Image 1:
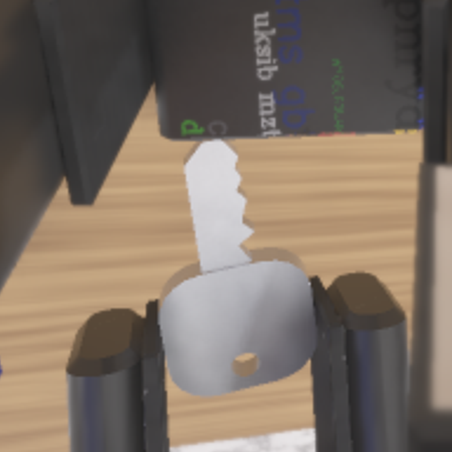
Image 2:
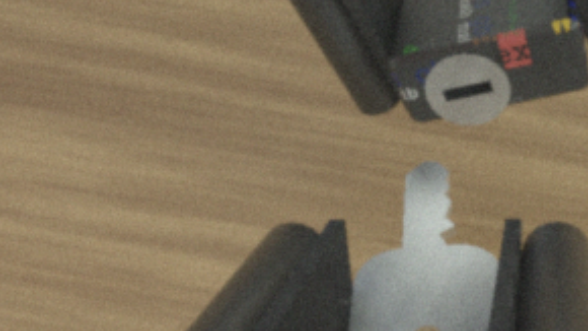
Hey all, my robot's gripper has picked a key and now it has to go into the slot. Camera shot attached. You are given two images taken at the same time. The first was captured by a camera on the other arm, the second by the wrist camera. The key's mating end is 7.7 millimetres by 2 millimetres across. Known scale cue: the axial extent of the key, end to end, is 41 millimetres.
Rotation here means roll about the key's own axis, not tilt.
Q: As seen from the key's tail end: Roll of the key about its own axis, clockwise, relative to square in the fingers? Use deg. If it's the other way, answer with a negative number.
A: 0
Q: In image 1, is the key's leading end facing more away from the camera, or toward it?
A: Toward
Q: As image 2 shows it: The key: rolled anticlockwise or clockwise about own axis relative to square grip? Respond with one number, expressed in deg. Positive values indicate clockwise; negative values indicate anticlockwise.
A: 0
